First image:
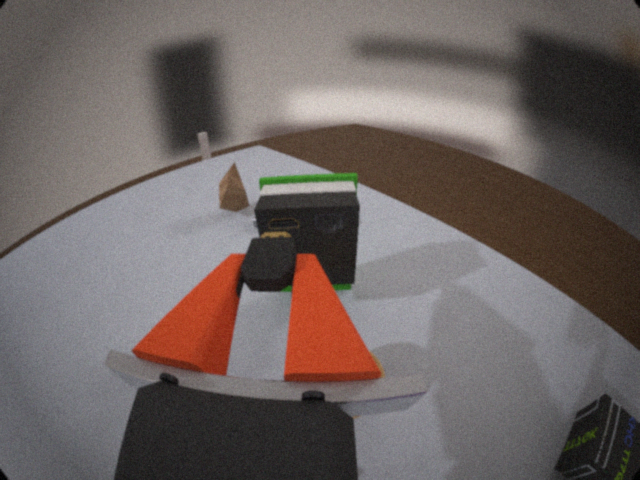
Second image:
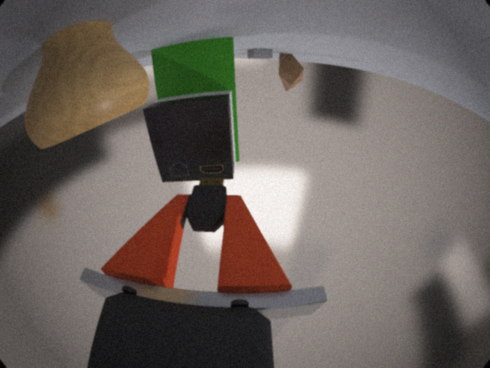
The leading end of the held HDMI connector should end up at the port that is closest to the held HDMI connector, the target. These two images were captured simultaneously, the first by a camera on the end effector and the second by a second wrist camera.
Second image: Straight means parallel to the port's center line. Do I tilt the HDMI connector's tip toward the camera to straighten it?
No.

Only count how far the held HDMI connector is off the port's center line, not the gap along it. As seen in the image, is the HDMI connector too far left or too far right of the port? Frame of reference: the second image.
Too far right

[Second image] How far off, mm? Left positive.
-2.2 mm
